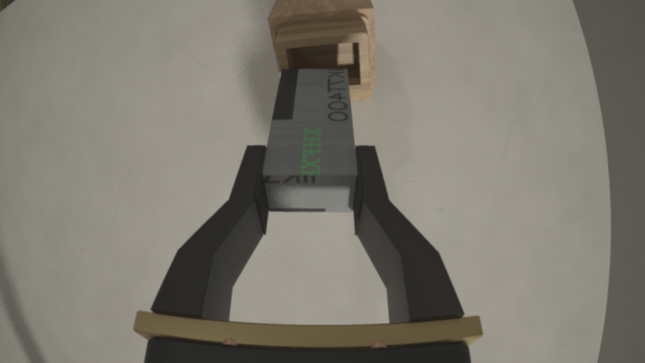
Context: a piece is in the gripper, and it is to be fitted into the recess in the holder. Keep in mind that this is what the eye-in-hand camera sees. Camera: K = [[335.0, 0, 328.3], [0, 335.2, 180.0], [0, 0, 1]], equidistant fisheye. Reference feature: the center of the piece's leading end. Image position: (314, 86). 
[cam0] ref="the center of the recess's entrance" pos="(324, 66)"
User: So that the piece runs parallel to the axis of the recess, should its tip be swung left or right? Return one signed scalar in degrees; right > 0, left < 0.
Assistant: 0
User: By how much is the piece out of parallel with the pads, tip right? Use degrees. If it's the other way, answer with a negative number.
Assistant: 0
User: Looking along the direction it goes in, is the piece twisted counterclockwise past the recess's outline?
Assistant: No.
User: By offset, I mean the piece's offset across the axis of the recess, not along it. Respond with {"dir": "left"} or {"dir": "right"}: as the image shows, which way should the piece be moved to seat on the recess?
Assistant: {"dir": "right"}
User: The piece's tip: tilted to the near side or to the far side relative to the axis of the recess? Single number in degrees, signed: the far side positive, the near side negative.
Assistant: 0
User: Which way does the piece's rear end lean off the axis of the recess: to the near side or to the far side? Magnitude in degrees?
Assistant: 0°
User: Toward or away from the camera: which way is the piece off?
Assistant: Away from the camera
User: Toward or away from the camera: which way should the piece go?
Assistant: Toward the camera
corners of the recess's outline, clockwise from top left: (285, 48), (358, 42), (360, 84), (293, 90)
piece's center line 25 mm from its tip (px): (313, 117)
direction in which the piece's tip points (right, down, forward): [-0.01, -0.75, 0.67]
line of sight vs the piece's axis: 32°
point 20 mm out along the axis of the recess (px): (324, 89)
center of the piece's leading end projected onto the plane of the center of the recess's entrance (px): (314, 83)
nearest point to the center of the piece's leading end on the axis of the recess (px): (324, 69)
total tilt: 0°
